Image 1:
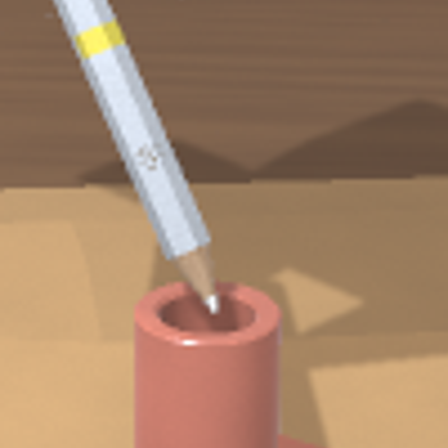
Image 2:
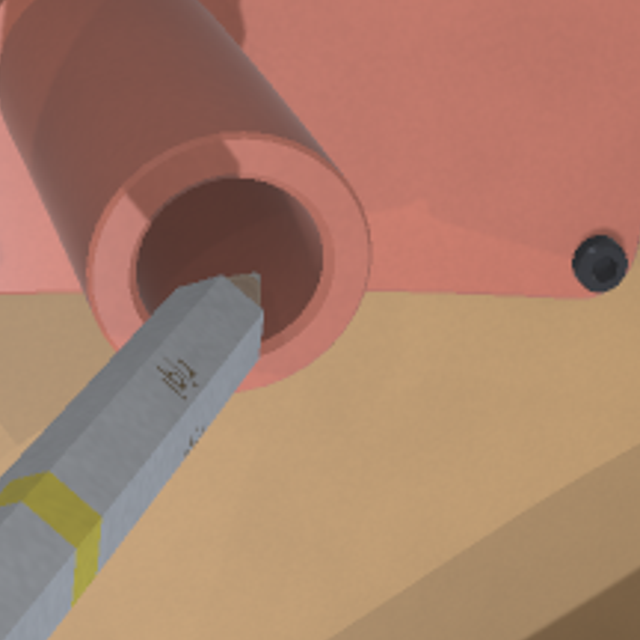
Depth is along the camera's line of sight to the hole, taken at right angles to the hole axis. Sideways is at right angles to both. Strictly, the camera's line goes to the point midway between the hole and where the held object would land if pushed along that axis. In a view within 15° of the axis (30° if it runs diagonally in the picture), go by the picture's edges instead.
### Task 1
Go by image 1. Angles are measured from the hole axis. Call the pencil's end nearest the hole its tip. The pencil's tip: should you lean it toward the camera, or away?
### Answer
away
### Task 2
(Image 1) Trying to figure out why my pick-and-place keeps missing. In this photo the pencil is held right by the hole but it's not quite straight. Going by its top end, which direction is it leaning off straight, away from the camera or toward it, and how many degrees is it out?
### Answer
Away from the camera, 25°
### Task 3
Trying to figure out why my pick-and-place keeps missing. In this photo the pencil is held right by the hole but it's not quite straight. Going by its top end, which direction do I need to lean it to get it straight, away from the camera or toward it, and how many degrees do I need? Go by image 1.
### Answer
Toward the camera, 25°
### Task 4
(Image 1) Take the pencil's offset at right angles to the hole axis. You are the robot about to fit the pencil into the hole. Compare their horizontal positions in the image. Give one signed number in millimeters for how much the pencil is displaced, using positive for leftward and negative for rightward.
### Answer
-1 mm
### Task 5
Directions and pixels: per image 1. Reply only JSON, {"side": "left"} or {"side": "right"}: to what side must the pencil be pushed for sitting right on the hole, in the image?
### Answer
{"side": "left"}
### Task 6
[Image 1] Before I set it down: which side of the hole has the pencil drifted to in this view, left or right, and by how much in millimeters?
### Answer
Right, 1 millimeter
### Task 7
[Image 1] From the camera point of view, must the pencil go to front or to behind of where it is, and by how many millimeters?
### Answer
To behind, 1 mm
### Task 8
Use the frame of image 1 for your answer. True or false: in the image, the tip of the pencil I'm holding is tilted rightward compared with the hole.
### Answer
True
